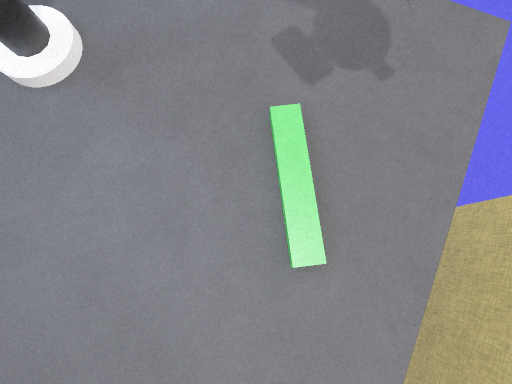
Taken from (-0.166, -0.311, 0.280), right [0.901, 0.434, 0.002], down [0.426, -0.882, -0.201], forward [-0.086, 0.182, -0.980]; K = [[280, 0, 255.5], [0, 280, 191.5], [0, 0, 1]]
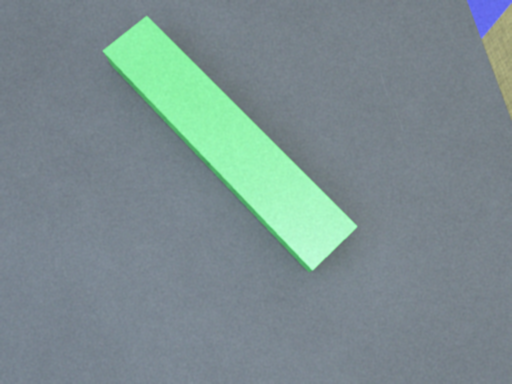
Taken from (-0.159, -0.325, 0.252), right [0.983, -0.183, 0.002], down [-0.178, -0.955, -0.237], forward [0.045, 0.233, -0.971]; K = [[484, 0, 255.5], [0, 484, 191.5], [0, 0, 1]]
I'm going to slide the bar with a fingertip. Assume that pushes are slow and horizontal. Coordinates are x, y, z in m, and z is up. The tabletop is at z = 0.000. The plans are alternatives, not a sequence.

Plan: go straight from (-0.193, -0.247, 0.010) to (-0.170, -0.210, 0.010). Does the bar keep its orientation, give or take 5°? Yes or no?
No

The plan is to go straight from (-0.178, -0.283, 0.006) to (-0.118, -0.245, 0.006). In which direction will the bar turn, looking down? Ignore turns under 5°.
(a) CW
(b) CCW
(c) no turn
b

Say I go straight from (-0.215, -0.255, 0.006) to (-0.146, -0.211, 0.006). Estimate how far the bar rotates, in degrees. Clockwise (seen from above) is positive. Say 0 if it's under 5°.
31

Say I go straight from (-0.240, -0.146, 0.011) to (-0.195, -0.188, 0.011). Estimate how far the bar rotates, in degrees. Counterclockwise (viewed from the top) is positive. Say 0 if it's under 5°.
0

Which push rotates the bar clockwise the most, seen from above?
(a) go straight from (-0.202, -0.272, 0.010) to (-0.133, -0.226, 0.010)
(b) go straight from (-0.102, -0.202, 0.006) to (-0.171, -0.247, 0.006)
(b)

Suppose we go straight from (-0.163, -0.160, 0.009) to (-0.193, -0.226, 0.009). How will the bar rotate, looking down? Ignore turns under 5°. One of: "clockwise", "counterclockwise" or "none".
counterclockwise

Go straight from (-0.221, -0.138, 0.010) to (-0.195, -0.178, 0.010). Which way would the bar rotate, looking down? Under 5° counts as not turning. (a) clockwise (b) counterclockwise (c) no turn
c

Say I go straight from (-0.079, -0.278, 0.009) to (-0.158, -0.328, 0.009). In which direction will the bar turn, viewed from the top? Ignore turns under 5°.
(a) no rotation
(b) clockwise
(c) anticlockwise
b

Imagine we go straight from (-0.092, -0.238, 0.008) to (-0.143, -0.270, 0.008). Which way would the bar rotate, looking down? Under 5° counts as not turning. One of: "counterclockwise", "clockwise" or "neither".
clockwise

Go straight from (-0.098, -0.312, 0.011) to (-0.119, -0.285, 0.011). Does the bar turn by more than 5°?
No.
